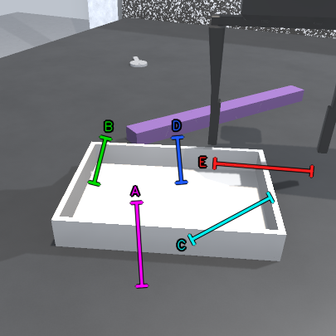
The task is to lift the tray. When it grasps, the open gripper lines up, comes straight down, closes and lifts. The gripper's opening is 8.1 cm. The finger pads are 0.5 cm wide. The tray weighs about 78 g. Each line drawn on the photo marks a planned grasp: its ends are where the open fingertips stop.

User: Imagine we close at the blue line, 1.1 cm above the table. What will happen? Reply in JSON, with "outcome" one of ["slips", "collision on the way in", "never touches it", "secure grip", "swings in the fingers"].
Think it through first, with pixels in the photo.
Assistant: Open fingertips: (181, 182) and (177, 137)
Way in: clear.
The fingers overlap it by 1.1 cm from their tips.
Width at the pads: 0.3 cm
Once gripped, the pads press on it head-on.
Weight: about 78 g
Center of mass: (171, 197), 5.4 cm horizontally from the middle of where it's gripped
The pads can hold that.
Answer: {"outcome": "secure grip"}
